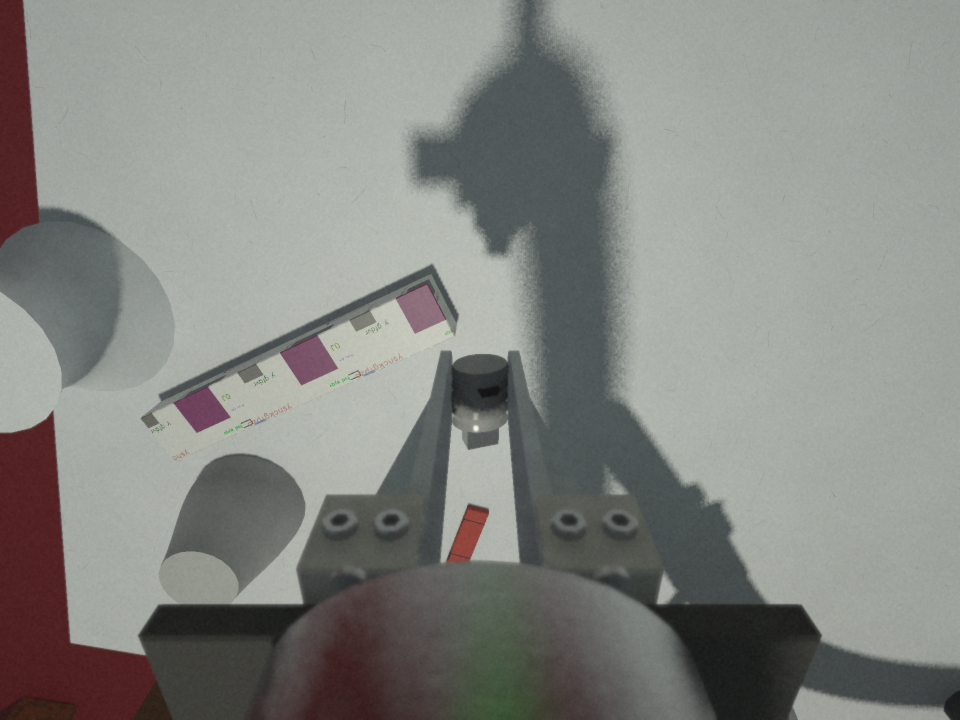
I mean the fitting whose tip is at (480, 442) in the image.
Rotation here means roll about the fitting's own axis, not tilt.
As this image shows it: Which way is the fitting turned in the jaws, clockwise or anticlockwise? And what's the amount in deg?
19.3 degrees anticlockwise

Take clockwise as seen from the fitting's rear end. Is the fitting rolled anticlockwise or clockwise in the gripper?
Anticlockwise

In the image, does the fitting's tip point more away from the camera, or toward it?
Away
